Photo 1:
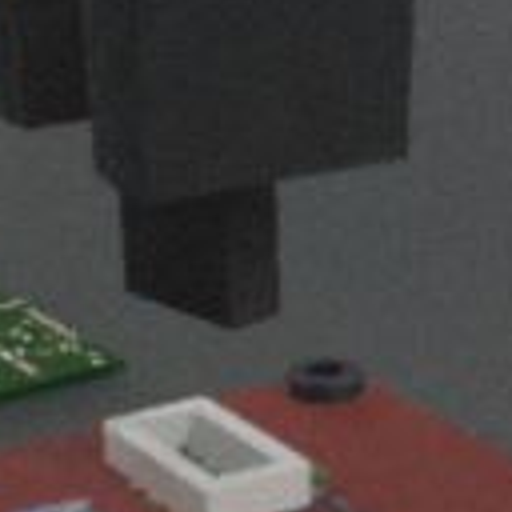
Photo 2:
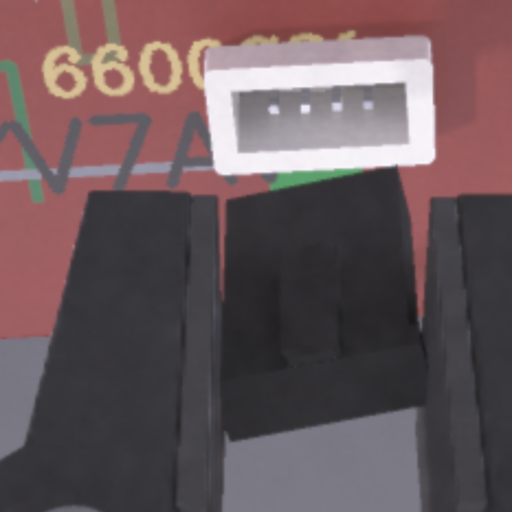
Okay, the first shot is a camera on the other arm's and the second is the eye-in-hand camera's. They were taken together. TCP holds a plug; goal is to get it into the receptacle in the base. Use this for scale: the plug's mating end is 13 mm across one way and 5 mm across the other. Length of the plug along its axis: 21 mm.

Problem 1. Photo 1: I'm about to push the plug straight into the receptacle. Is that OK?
Not yet. Twist the plug 10.2° clockwise, as seen from its back end. Then push it straight in.

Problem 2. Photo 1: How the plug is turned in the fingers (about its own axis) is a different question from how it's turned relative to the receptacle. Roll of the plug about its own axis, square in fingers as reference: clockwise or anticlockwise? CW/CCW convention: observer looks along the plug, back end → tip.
anticlockwise

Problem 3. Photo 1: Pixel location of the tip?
[201, 305]

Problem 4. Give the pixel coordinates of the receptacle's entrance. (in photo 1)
[204, 442]

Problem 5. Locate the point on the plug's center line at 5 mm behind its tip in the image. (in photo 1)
[198, 242]

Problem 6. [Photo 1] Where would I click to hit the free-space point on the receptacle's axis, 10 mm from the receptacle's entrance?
[199, 323]

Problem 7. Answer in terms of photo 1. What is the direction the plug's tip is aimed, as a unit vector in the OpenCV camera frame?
[0.04, 0.88, 0.47]

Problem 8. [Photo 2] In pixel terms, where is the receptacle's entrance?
[321, 118]

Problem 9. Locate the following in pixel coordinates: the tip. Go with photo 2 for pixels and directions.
[319, 206]

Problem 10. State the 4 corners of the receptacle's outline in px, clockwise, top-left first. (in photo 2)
[230, 91], [407, 81], [410, 144], [237, 153]

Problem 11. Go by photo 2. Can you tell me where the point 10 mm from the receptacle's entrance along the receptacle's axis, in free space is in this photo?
[323, 192]

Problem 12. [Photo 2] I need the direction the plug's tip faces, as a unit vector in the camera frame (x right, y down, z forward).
[-0.04, -0.71, 0.70]

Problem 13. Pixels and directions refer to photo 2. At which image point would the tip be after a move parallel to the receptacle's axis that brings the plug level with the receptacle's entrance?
[317, 119]

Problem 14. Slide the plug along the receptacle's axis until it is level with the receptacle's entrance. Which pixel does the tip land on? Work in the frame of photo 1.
[207, 443]
